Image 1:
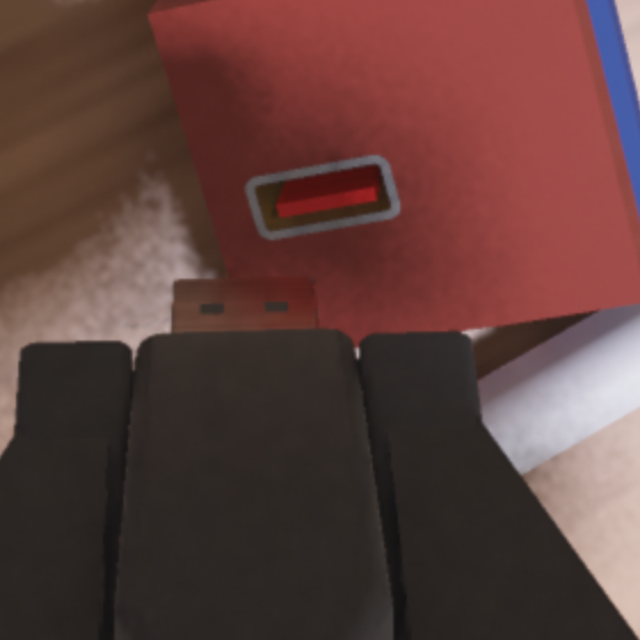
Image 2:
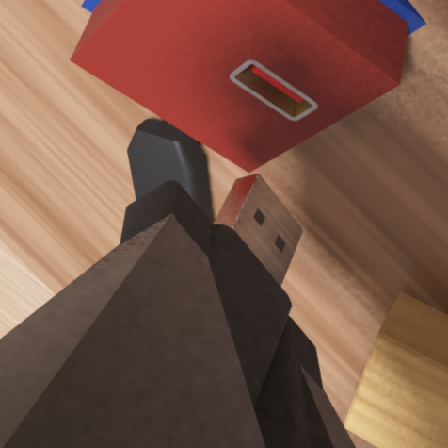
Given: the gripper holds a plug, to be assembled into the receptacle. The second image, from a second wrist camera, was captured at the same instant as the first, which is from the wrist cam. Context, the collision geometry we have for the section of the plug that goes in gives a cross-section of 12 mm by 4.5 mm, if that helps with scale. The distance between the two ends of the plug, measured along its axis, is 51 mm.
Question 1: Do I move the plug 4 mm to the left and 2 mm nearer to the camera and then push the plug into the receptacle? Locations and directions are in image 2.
Not yet. Swing the plug's tail end 8° to the right and 8° further from the camera, pivoting on its tip. Twist it 14° anticlockwise, as seen from its tail end. Then make that move, and guide it straight in.
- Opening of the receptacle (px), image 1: x=322, y=197
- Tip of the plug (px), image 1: x=243, y=300
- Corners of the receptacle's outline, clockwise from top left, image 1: x=253, y=185, x=379, y=162, x=392, y=209, x=267, y=232
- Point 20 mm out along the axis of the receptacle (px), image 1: x=288, y=297
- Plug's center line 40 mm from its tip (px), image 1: x=252, y=587
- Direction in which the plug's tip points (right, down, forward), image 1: [0.00, -0.30, 0.96]
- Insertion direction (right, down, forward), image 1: [0.20, -0.31, 0.93]
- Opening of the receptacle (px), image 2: x=273, y=91
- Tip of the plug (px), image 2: x=270, y=204
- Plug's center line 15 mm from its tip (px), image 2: x=234, y=284
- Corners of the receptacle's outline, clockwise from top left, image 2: x=233, y=77, x=252, y=62, x=313, y=105, x=293, y=117
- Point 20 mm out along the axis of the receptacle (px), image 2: x=246, y=196
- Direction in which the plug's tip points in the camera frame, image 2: [0.38, -0.65, 0.66]
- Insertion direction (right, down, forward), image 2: [0.25, -0.78, 0.58]
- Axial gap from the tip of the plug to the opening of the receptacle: 19 mm
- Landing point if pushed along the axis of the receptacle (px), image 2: x=293, y=105
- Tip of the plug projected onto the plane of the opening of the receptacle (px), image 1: x=280, y=205
